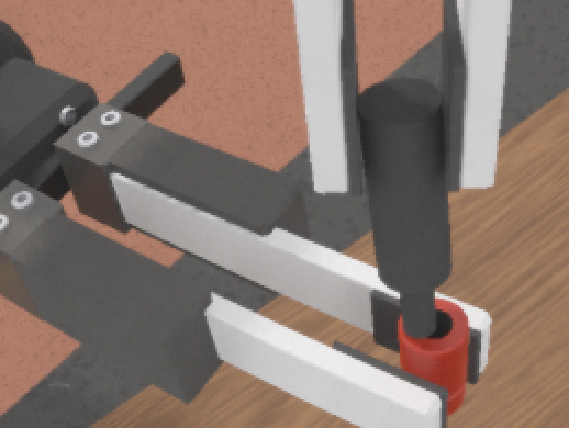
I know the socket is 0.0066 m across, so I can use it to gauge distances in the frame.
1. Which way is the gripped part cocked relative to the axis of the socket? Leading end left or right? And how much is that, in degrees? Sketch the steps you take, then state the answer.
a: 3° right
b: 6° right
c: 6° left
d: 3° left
Leading end at (420,326)
30 mm back along its center line: (407,188)
If it were straight, that would be at (417,205)
The difference has a component of 10.4 px left
At about 6.82 px/mm, that's 10.4 / 6.82 = 1.5 mm
Its rear end leans asin(1.5 / 30) = 3° that way, so its leading end points right
Final answer: a

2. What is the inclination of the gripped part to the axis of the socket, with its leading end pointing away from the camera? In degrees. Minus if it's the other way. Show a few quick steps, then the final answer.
If it were straight, the gripped part would be seen about 36° from end-on
It's seen about 43° from end-on
Its rear end leans 43 - 36 = 7° away from the camera, so its leading end points toward the camera
Final answer: -7

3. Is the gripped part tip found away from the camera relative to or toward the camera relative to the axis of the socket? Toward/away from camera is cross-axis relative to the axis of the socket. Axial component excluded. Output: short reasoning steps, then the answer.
Leading end at (420,326), socket at (434,324)
Gap along the axis ≈ 0.5 mm
Pushed straight in, it lands at (420,328)
Its miss has a component of 4.4 px toward the camera
Scale that way ≈ 4.7 px/mm
Offset = 4.4 / 4.7 = 0.9 mm
Final answer: Toward
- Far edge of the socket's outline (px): (433,308)
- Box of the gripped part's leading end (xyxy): [403, 314, 436, 339]
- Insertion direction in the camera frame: [0.05, 0.74, 0.67]
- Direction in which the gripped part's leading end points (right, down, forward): [0.10, 0.81, 0.57]
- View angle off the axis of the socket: 36°
